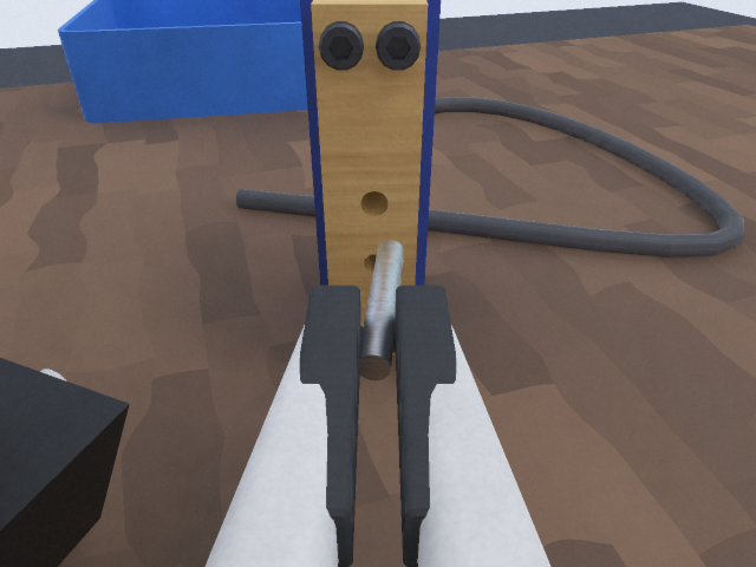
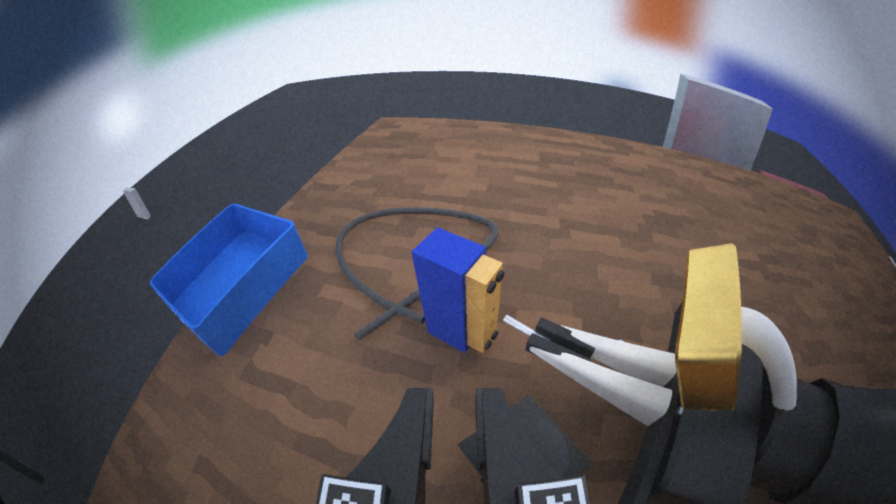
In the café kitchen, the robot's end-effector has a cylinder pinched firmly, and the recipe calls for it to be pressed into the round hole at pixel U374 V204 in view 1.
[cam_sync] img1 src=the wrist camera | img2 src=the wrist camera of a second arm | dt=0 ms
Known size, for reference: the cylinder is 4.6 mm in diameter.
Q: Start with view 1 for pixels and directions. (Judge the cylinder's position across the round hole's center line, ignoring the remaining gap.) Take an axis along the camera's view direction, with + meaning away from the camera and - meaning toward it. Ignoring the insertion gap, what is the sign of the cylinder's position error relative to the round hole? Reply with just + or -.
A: +

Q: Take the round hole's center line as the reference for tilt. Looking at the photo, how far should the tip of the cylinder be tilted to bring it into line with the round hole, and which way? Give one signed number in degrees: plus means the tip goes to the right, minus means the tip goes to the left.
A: -6°

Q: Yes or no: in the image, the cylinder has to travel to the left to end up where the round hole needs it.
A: Yes

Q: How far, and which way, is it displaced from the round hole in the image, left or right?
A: 2.7 mm right
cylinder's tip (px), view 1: (390,251)
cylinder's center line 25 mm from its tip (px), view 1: (376,350)
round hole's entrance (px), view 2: (492,311)
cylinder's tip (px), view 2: (505,318)
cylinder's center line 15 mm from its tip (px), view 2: (527,331)
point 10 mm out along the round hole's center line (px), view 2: (508,318)
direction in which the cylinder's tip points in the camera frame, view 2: [-0.78, -0.41, 0.48]
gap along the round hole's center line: 7.0 mm
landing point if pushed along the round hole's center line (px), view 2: (494,313)
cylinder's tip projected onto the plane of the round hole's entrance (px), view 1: (390,231)

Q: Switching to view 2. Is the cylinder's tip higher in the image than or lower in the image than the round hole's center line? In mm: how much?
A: lower, 0.6 mm

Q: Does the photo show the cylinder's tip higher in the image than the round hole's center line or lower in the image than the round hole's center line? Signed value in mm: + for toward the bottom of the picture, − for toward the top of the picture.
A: 0.6
